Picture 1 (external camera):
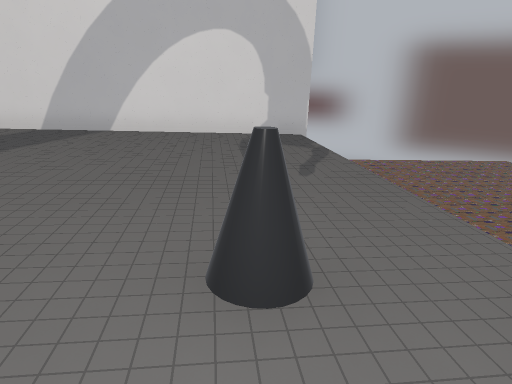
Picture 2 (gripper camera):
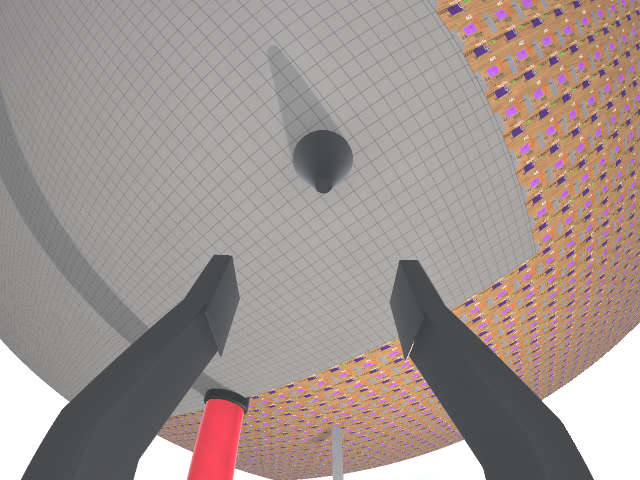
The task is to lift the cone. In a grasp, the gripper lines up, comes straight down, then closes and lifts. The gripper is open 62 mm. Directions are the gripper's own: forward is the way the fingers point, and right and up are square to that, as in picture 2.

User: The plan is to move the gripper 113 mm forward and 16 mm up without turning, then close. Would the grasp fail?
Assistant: No.

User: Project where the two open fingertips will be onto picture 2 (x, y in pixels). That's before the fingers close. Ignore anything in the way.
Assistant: (275, 163) and (360, 165)

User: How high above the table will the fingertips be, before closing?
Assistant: 50 mm

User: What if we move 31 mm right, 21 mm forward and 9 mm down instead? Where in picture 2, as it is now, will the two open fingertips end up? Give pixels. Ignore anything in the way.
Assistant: (314, 268) and (440, 269)

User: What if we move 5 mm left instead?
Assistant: (223, 277) and (381, 282)

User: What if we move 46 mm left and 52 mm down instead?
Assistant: (174, 347) and (284, 359)

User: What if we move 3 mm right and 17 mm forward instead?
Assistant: (253, 254) and (393, 258)

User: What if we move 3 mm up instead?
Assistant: (235, 273) and (395, 277)

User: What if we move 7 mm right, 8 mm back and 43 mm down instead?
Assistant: (261, 360) and (392, 361)

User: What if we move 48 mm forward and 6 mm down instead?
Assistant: (260, 232) and (372, 235)

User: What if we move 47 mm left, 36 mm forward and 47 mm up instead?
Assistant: (156, 145) and (281, 138)
